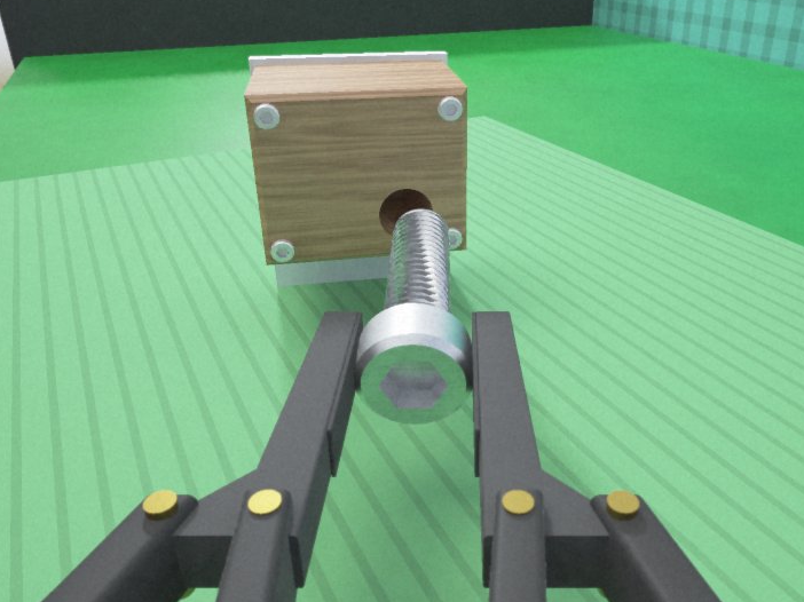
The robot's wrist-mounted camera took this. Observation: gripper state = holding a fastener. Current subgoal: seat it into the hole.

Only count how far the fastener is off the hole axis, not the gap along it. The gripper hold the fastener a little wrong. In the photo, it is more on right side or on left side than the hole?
Right side

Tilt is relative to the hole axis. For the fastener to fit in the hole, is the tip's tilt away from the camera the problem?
No

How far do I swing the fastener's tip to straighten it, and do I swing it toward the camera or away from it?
4°, away from the camera

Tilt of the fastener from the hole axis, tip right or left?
Right

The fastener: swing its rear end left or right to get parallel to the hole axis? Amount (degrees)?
Right, 11°

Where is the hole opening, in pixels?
(406, 214)

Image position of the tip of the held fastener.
(421, 232)

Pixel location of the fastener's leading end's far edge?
(428, 253)

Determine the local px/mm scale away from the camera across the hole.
3.1

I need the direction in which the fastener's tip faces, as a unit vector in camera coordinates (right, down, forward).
[-0.02, -0.53, 0.84]

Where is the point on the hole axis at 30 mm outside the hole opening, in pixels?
(419, 255)

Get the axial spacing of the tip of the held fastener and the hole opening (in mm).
15.9 mm

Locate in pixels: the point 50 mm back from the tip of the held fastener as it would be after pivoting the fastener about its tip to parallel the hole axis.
(452, 319)

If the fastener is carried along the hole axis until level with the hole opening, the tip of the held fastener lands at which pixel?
(414, 212)

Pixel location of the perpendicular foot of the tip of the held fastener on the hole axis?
(413, 234)
